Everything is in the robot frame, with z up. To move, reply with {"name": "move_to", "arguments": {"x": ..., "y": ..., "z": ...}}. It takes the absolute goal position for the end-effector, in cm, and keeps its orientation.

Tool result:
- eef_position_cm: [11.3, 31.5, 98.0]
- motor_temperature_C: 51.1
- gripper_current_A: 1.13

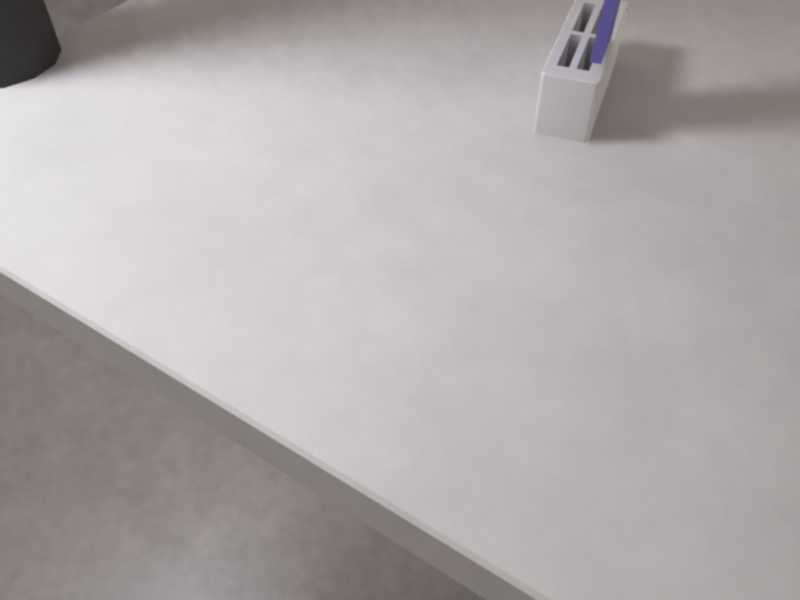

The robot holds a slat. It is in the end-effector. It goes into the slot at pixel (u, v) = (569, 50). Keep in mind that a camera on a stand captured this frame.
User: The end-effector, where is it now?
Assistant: [11.3, 31.5, 98.0]
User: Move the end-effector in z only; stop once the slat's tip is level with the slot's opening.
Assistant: {"name": "move_to", "arguments": {"x": 11.3, "y": 31.5, "z": 97.4}}
